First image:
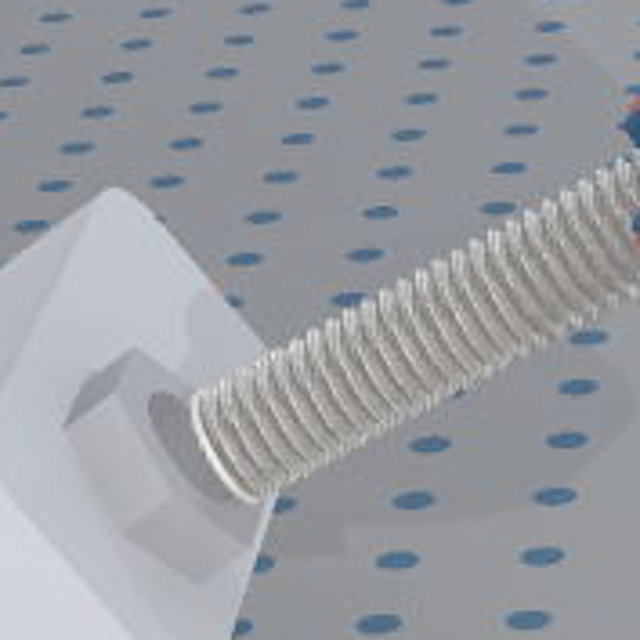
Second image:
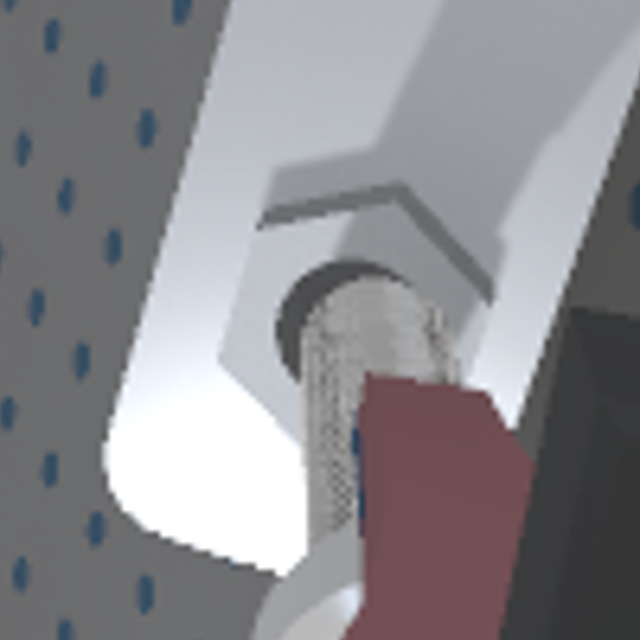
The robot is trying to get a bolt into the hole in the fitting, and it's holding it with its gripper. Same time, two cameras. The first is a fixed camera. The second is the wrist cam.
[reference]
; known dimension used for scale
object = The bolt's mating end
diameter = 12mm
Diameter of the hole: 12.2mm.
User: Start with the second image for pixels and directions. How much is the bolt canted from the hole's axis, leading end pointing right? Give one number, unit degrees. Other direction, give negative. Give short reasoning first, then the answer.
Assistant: Leading end at [375, 348]
10 mm back along its center line: [380, 392]
If it were straight, that would be at [363, 390]
The difference has a component of 16.7 px right
At about 13.5 px/mm, that's 16.7 / 13.5 = 1.2 mm
Its tail end leans asin(1.2 / 10) = 7° that way, so its leading end points left
Answer: -7
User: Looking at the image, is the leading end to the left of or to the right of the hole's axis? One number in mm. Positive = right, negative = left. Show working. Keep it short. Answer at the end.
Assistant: Leading end at [375, 348], hole at [353, 334]
Gap along the axis ≈ 2.0 mm
Pushed straight in, it lands at [377, 340]
Its miss has a component of 24.8 px right
Scale that way ≈ 12.79 px/mm
Offset = 24.8 / 12.79 = 1.9 mm
Answer: 1.9
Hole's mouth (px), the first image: [192, 446]
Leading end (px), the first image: [222, 449]
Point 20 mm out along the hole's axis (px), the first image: [359, 326]
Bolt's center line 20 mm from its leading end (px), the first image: [406, 349]
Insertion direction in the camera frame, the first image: [-0.78, 0.55, 0.29]
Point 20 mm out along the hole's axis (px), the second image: [326, 420]
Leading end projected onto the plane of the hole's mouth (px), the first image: [205, 461]
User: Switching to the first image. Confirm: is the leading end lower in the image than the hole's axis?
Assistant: Yes
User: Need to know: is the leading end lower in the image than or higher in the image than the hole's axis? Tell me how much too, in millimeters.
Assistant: Lower, 1.8 mm
